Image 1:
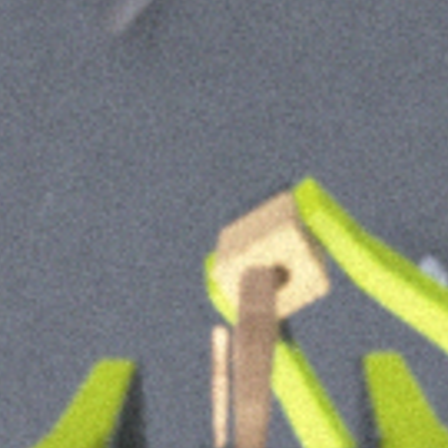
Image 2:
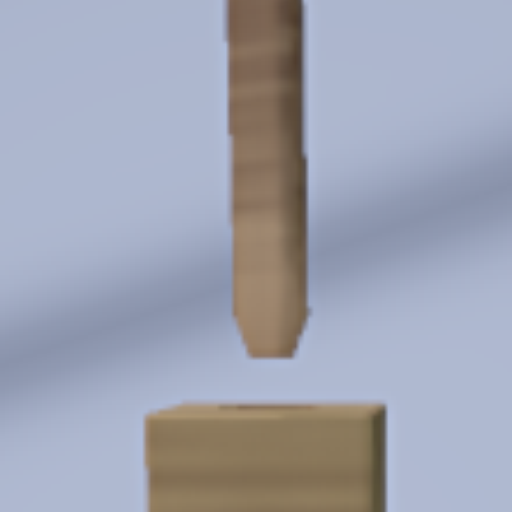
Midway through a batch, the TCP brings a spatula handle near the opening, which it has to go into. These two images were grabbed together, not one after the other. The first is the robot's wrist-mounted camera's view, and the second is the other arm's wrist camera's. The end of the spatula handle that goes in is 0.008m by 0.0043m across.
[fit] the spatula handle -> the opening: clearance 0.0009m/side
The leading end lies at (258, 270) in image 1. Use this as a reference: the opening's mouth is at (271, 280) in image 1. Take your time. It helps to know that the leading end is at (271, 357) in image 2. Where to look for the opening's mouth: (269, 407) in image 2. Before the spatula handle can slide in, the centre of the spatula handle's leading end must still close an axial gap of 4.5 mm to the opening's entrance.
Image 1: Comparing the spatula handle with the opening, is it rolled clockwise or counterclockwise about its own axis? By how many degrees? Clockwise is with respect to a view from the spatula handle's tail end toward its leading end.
30° clockwise
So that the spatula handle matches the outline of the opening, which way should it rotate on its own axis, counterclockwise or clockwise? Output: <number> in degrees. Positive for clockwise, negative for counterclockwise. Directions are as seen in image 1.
-30
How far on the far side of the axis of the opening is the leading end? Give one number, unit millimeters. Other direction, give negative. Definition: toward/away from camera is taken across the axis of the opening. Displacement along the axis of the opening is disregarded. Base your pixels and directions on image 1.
-3.6
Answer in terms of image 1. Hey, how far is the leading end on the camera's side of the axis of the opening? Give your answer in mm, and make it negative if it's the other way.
3.6
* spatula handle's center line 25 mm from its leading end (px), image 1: (257, 306)
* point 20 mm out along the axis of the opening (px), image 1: (271, 308)
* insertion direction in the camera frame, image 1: [0.00, -0.34, 0.94]
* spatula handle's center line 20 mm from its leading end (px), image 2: (267, 144)
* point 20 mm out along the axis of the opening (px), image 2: (265, 189)
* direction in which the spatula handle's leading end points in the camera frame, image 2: [0.02, 0.98, 0.19]
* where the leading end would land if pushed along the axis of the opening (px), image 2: (272, 404)
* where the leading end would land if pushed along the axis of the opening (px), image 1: (258, 264)
